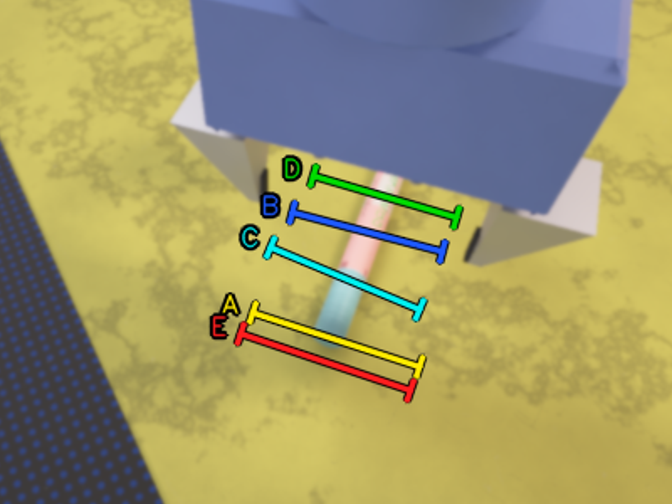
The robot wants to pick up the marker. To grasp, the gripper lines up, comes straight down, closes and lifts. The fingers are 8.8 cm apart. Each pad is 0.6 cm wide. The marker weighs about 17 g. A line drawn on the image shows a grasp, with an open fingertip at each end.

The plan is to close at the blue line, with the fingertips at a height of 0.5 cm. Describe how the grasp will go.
It's held firmly, and lifts cleanly.
